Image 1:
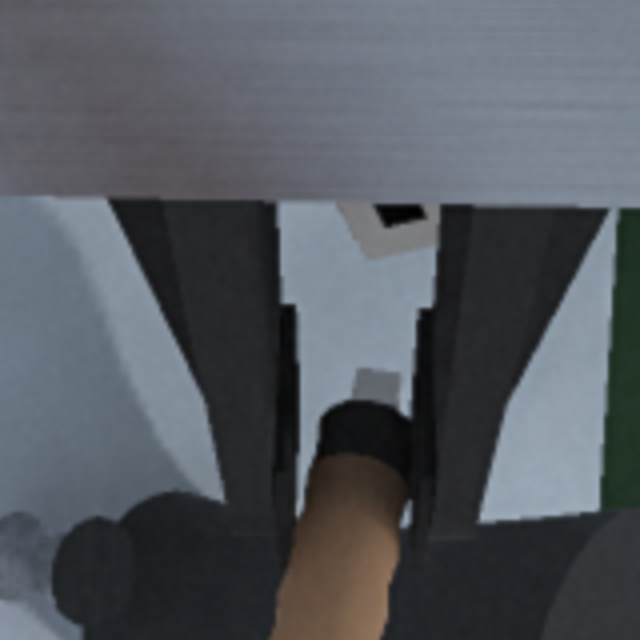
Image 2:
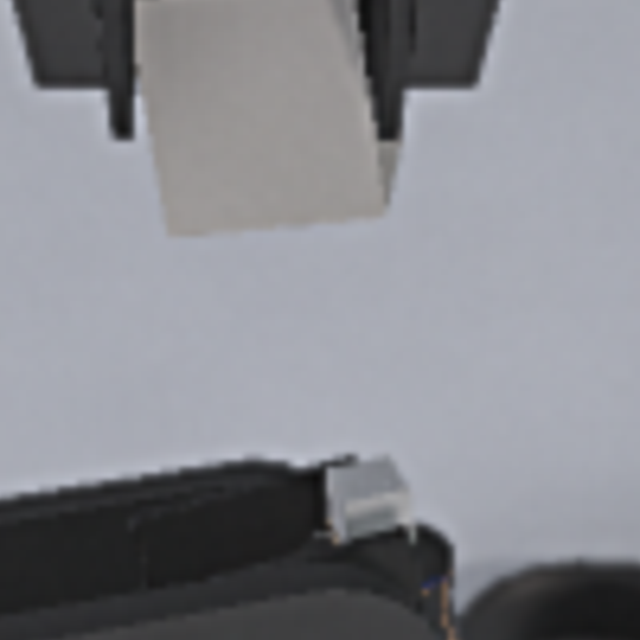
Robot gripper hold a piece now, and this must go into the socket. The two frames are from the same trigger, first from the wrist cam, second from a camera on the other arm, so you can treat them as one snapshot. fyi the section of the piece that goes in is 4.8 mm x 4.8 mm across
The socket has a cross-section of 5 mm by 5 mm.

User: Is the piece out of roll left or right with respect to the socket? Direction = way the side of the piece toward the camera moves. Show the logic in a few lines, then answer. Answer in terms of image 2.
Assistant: Across its tip, its midline runs from (335, 486) to (400, 471)
Matched to the socket, that would run from (333, 478) to (402, 478)
So it's rolled about 22° right
Answer: Right

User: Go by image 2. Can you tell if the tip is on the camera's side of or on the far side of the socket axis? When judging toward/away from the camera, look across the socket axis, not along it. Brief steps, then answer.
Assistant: Image 2: tip at (367, 478), socket at (285, 189)
Image 1: tip at (379, 383), socket at (398, 207)
Let g be the gap along the axis, d the offset away from image 2's camera, and s the offset to the right in image 2
s ≈ 2.5 mm
In image 2 it looks 20.7 mm out along the axis: 0.94 g - 0.34 d = 20.7
In image 1 it looks -1.1 mm across the axis (right is positive): -0.98 d + 0.21 s = -1.1
Solving: g = 22.6 mm, d = 1.7 mm
Answer: Far side

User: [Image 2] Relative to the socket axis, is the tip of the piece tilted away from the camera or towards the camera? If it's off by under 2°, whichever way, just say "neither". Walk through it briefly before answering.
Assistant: Tip at (367, 478)
10 mm back along its center line: (377, 596)
If it were straight, that would be at (387, 604)
The difference has a component of 8.1 px away from the camera
At about 7.24 px/mm, that's 8.1 / 7.24 = 1.1 mm
Its tail end leans asin(1.1 / 10) = 6° that way, so its tip points towards the camera
Answer: Towards

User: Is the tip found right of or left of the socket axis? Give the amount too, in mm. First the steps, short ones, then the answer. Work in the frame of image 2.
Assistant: Tip at (367, 478), socket at (285, 189)
Gap along the axis ≈ 22.6 mm
Pushed straight in, it lands at (321, 175)
Its miss has a component of 37.2 px right
Scale that way ≈ 15.13 px/mm
Offset = 37.2 / 15.13 = 2.5 mm
Answer: 2.5 mm right
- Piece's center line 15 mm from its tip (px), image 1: (355, 498)
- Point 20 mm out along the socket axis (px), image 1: (391, 348)
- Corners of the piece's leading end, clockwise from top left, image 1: (357, 366), (402, 372), (401, 401), (357, 394)
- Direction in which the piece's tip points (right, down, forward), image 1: [0.17, -0.83, 0.53]
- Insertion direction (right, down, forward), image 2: [-0.15, -0.94, -0.31]
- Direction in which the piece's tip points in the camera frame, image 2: [-0.09, -0.90, -0.42]
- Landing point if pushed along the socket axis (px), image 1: (387, 224)

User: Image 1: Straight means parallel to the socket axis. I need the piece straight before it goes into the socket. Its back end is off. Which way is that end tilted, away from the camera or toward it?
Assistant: Toward the camera.
